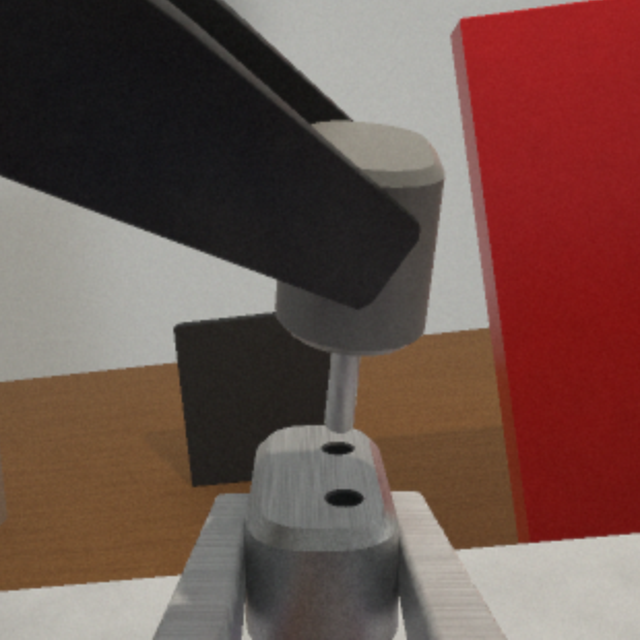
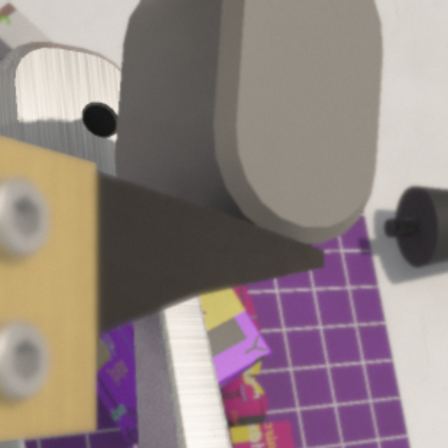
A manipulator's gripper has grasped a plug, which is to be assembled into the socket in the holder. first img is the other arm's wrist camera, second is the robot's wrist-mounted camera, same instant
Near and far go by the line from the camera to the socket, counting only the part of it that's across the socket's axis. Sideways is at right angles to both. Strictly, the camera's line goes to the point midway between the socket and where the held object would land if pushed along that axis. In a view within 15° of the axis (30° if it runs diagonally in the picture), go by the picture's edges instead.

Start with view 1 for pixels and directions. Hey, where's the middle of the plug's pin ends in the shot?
(340,393)

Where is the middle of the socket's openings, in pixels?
(340,471)

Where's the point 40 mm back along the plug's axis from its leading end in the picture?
(365,157)

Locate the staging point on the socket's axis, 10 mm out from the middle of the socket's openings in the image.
(340,409)

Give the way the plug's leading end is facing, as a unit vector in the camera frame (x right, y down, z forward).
[-0.09, 0.97, 0.22]

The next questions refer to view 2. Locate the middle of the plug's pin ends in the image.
(137,141)

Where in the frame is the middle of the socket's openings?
(106,177)

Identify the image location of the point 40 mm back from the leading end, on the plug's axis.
(301,87)

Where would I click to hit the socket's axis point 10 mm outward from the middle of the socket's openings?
(131,152)

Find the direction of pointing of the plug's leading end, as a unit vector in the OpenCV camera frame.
[-0.68, 0.00, 0.74]

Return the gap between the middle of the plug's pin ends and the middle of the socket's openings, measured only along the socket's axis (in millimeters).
12.5 mm

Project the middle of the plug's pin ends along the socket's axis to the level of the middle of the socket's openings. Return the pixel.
(106,173)

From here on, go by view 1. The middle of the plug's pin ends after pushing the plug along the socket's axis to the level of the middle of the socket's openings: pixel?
(340,469)

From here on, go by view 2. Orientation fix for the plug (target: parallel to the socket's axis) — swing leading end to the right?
yes

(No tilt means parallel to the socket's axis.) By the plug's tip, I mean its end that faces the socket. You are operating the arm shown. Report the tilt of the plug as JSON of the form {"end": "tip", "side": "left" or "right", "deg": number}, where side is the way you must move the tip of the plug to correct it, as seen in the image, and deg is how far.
{"end": "tip", "side": "right", "deg": 13}

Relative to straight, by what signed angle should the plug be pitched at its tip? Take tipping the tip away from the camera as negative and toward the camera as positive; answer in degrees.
+7°

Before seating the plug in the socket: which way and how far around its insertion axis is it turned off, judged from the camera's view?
clockwise 4°

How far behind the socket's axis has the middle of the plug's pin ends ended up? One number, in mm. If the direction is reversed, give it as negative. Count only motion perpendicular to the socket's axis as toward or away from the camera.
0.5

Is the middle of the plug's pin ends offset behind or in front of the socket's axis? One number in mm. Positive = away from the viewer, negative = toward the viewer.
0.5

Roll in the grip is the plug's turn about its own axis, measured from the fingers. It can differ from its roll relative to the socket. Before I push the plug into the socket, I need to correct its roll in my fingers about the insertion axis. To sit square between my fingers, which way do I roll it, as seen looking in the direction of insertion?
Counterclockwise
